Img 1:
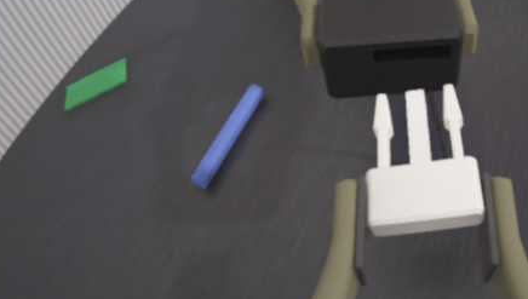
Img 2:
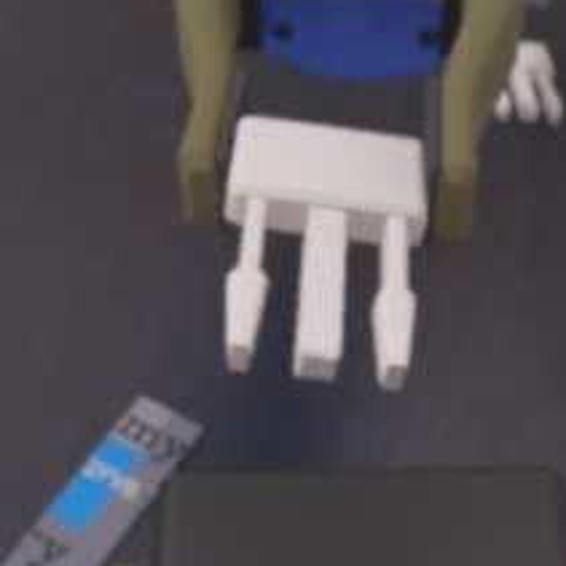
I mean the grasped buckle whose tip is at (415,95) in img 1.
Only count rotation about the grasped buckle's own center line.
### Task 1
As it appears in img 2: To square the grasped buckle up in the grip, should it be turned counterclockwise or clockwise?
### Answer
Counterclockwise
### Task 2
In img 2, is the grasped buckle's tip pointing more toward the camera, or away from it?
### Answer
Toward
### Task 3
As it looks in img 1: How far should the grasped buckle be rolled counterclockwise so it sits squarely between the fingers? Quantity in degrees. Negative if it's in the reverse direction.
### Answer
-9
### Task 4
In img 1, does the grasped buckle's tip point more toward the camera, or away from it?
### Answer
Away
